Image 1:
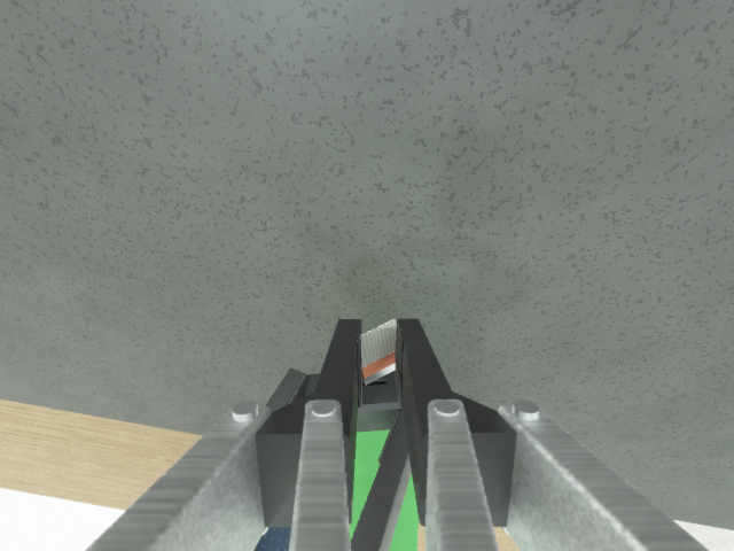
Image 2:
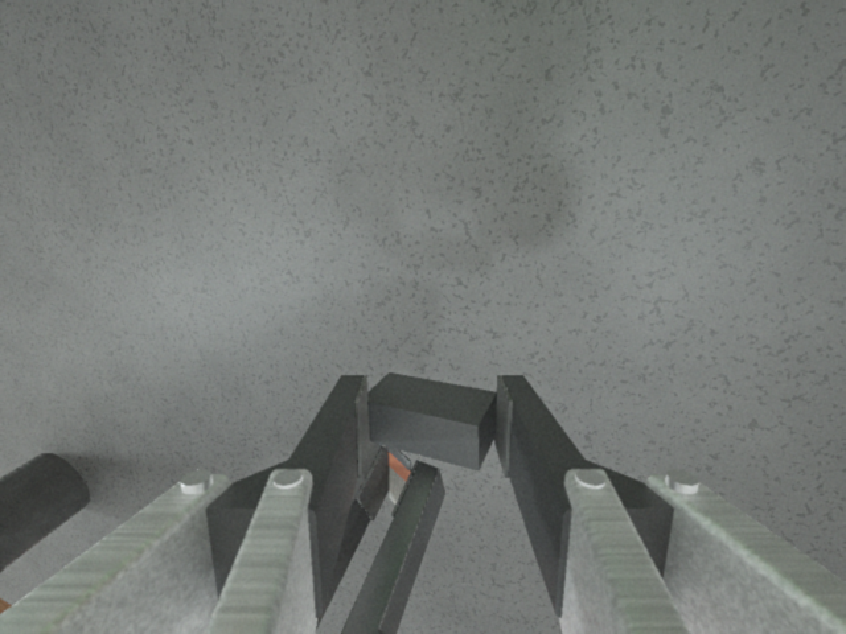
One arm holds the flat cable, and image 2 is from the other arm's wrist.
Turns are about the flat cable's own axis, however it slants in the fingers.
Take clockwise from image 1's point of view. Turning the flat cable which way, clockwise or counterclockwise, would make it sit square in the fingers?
Clockwise

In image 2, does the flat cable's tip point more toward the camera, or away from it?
Toward

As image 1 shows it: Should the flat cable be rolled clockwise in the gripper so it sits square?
Yes
